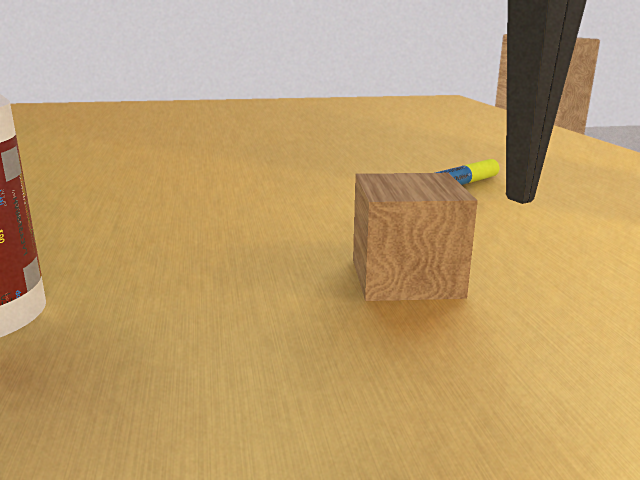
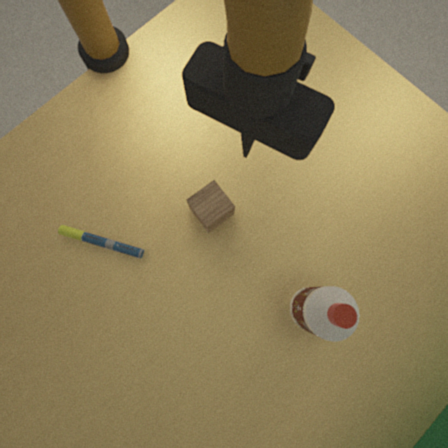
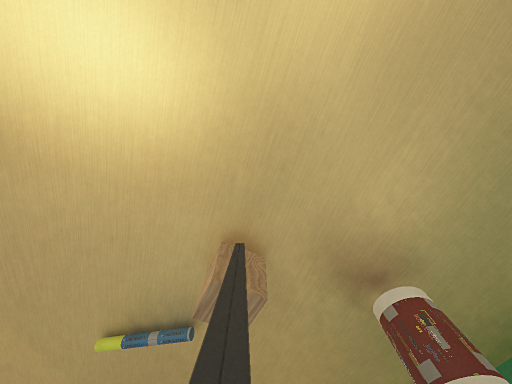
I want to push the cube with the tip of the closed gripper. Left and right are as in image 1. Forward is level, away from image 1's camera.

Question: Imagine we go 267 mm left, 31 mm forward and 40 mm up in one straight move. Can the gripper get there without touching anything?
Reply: No
